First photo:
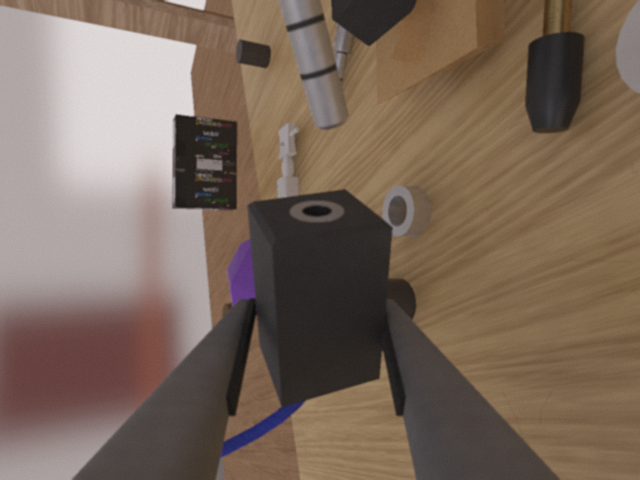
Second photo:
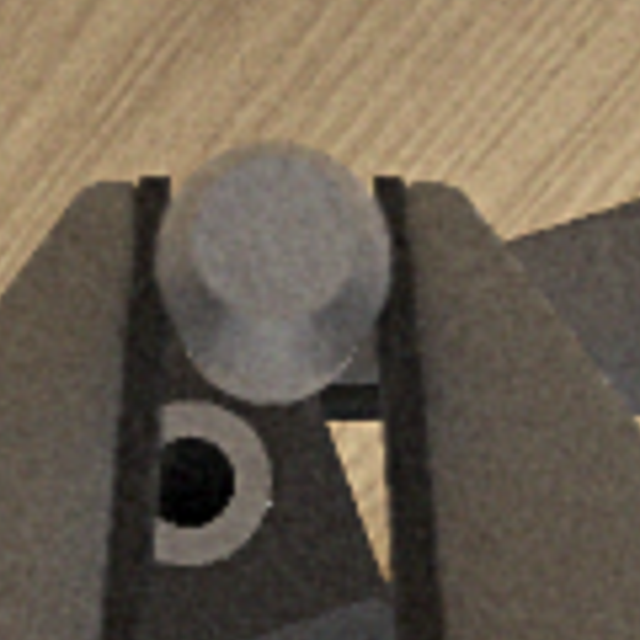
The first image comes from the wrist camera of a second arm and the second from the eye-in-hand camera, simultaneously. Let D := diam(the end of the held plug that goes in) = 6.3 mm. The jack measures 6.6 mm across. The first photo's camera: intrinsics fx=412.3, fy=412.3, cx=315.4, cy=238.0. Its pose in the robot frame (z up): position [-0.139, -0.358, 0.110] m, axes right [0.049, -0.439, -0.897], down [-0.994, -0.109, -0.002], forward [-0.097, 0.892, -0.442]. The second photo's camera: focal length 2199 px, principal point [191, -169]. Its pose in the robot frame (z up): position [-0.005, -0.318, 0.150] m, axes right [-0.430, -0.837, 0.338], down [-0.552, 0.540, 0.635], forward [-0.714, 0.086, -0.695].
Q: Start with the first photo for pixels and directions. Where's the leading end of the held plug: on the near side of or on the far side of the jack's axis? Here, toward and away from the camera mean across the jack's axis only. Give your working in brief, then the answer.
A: The first photo: tip at [333, 125], jack at [316, 210]
The second photo: tip at [267, 347], jack at [189, 482]
Let g be the gap along the axis, d the offset away from the first photo's camera, and s the offset to the right in the first photo
s ≈ 3.1 mm
In the first photo it looks 15.3 mm out along the axis: 0.92 g + 0.39 d - 0.01 s = 15.3
In the second photo it looks 7.1 mm across the axis (right is positive): -0.95 d + 0.32 s = 7.1
Solving: g = 19.4 mm, d = -6.4 mm
Answer: near side

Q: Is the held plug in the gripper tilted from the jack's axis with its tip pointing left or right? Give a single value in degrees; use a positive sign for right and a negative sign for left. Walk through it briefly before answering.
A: Tip at [333, 125]
10 mm back along its center line: [317, 67]
If it were straight, that would be at [333, 64]
The difference has a component of 16.3 px left
At about 5.96 px/mm, that's 16.3 / 5.96 = 2.7 mm
Its tail end leans asin(2.7 / 10) = 16° that way, so its tip points right
Answer: 16

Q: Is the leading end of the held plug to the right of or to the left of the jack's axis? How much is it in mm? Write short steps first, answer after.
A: Tip at [333, 125], jack at [316, 210]
Gap along the axis ≈ 19.4 mm
Pushed straight in, it lands at [331, 223]
Its miss has a component of 14.9 px right
Scale that way ≈ 4.82 px/mm
Offset = 14.9 / 4.82 = 3.1 mm
Answer: 3.1 mm right
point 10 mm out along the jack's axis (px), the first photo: [316, 165]
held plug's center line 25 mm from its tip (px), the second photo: [269, 313]
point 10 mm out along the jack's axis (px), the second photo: [177, 437]
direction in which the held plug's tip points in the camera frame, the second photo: [0.03, 0.30, 0.95]
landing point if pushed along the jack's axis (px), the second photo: [281, 442]

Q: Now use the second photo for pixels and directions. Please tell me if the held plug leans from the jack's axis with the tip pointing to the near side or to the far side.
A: far side

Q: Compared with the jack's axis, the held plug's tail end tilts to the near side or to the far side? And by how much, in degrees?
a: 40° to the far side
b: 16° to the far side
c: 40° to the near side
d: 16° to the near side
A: d
